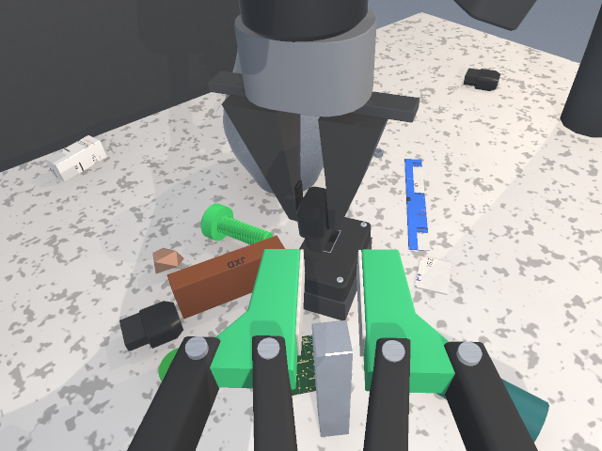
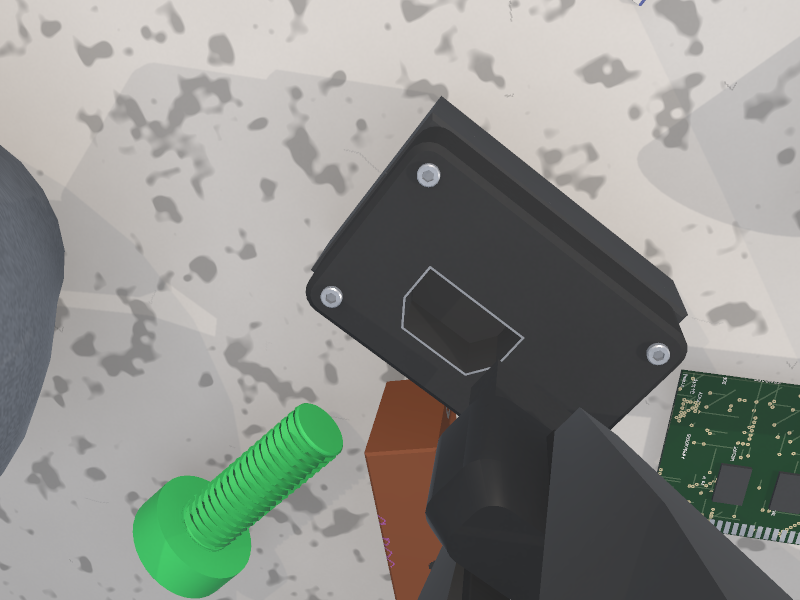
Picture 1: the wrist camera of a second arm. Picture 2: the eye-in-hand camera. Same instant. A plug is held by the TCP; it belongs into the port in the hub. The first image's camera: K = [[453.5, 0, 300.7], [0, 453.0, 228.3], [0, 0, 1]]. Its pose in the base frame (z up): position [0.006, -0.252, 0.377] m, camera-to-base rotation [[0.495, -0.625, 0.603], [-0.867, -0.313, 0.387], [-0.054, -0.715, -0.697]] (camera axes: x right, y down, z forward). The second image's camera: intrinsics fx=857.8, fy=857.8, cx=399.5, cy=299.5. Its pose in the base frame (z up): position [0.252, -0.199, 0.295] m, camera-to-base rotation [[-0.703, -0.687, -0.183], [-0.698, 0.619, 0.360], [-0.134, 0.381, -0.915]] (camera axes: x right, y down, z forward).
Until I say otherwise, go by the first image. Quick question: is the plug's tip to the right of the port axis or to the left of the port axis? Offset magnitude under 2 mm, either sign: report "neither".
left
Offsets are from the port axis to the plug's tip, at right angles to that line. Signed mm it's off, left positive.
5.7 mm
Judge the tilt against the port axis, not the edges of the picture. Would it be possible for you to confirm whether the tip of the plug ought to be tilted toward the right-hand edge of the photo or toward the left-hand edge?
It ought to be tilted toward the left-hand edge.
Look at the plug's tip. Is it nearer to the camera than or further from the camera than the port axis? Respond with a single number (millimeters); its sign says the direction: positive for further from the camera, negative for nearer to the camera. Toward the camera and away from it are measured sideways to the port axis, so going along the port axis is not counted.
-16.1
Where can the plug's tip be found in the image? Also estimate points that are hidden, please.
[318, 240]
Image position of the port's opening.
[326, 239]
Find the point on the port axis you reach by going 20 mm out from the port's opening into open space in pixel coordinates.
[326, 219]
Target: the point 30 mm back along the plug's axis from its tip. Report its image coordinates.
[314, 207]
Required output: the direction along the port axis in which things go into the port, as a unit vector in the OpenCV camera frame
[0.05, 0.72, 0.70]
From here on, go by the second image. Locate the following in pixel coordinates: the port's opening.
[455, 327]
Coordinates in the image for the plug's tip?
[523, 416]
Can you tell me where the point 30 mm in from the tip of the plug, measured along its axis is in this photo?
[520, 524]
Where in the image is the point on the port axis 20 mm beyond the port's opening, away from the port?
[446, 373]
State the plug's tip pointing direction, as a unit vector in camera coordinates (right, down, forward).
[0.14, -0.43, 0.89]
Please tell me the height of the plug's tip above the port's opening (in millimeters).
16.1 mm
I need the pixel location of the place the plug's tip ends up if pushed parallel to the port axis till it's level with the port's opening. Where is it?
[523, 376]
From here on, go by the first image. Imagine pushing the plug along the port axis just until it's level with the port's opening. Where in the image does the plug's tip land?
[319, 255]
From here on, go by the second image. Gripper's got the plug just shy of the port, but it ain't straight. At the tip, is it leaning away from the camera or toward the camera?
Toward
